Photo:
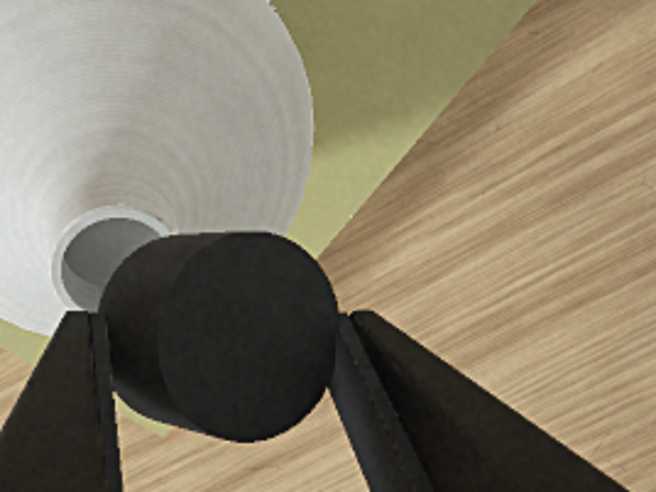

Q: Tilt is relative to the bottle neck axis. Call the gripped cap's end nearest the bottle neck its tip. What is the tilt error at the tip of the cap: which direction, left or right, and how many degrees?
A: Left, 26°

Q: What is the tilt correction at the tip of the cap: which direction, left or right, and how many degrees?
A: Right, 26°

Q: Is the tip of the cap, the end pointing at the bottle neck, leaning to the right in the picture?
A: No

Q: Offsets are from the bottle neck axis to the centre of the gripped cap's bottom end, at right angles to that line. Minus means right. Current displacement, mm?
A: -6 mm

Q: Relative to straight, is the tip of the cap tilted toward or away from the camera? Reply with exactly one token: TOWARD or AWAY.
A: AWAY

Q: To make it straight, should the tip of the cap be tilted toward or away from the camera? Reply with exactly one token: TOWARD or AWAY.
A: TOWARD
